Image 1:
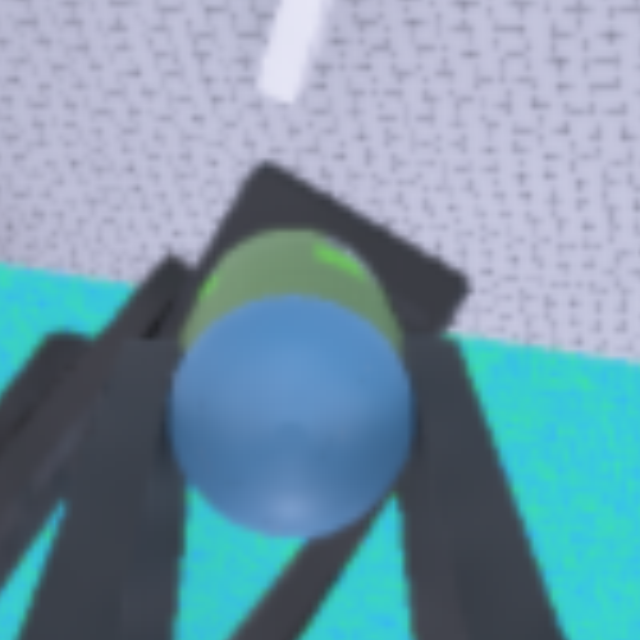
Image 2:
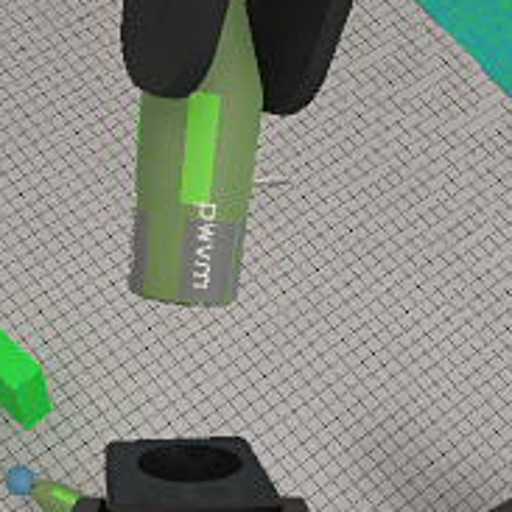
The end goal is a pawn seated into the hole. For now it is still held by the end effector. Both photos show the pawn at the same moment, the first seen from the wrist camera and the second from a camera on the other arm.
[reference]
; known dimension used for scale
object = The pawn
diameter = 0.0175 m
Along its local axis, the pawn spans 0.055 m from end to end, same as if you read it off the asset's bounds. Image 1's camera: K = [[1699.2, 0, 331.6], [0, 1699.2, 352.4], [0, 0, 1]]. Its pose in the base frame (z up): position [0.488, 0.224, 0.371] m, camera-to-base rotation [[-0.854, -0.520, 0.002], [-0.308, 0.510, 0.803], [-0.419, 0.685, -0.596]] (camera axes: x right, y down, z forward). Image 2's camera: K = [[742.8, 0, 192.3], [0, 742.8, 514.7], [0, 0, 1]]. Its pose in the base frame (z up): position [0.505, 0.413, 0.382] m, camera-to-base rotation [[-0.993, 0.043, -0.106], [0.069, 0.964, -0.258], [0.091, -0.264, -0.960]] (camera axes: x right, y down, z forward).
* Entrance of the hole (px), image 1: (311, 329)
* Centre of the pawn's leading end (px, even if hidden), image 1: (292, 324)
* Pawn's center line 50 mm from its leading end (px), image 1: (291, 423)
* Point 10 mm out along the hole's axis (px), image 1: (306, 333)
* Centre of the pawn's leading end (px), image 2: (182, 294)
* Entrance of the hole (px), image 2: (189, 462)
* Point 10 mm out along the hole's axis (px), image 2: (189, 406)
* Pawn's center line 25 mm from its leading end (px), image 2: (199, 116)
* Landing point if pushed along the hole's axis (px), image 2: (182, 459)
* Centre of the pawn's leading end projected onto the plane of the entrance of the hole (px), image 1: (307, 314)
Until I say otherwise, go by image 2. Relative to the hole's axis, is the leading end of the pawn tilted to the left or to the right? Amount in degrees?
Left, 6°
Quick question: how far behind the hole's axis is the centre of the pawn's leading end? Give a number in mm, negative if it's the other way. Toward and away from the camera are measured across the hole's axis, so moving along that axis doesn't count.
1
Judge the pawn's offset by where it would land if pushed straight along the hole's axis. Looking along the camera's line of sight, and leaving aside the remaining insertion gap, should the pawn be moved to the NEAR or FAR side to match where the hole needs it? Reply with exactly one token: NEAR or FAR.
NEAR
